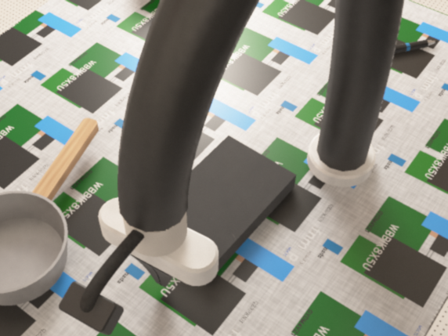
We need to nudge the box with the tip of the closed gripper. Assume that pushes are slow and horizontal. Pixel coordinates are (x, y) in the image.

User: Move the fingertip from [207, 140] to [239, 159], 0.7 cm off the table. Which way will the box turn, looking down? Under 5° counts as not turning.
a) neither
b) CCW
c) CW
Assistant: c
